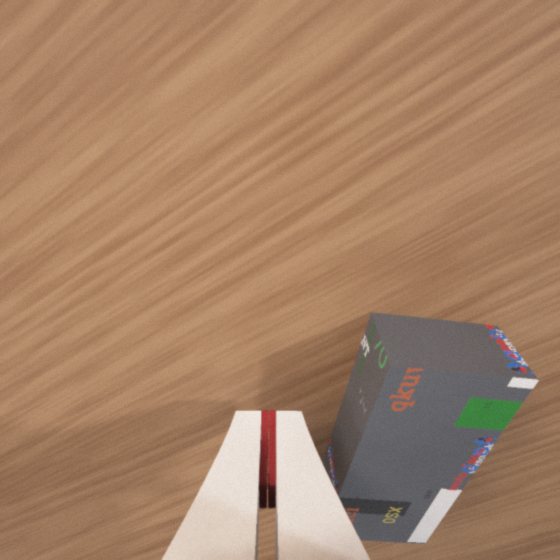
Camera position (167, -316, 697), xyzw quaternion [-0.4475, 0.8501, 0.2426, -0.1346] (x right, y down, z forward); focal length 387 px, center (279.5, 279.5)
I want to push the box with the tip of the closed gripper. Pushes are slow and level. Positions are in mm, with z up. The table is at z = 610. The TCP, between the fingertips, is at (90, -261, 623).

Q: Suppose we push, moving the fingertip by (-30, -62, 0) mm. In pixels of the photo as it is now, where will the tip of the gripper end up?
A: (511, 395)

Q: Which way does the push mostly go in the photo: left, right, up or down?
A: right

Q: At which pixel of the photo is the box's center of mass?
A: (401, 441)

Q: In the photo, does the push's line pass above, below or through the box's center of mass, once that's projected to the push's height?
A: Above it

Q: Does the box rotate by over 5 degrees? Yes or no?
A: Yes

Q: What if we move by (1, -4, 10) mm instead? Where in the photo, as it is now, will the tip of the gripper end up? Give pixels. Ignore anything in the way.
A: (277, 445)

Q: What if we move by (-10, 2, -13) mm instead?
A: (281, 407)

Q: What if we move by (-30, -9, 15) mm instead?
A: (355, 510)

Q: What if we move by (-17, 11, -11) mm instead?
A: (272, 434)
